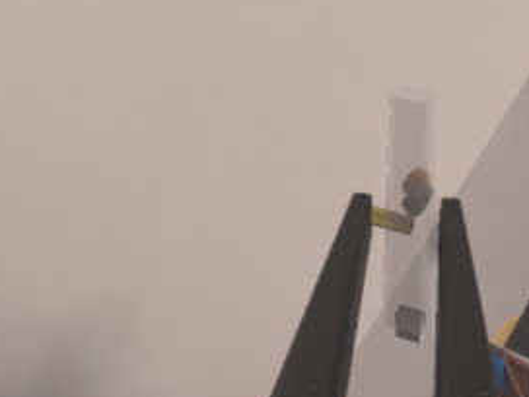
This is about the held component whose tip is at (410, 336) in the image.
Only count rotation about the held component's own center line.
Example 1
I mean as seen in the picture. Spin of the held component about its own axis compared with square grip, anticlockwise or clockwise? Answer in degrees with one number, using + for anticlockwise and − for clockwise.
-20
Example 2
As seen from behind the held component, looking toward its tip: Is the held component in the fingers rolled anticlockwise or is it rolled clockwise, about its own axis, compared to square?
Clockwise
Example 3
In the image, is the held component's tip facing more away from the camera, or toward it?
Away
